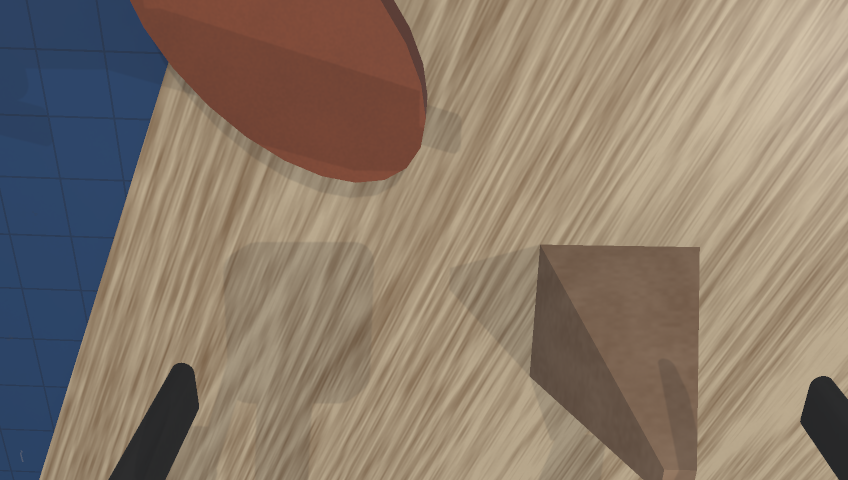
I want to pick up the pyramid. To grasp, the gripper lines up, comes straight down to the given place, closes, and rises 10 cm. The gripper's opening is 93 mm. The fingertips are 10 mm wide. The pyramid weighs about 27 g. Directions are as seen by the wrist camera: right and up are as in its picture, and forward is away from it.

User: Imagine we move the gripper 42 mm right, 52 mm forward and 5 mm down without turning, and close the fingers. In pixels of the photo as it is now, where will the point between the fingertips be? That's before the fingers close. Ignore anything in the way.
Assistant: (661, 370)

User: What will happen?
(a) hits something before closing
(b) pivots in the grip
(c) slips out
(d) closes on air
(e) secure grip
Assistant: e
